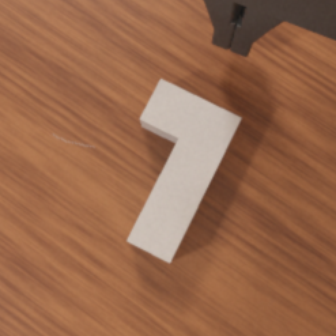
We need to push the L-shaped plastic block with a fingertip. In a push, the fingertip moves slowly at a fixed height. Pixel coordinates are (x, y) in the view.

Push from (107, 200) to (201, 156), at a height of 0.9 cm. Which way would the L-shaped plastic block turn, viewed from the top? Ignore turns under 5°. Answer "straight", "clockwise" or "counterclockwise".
counterclockwise
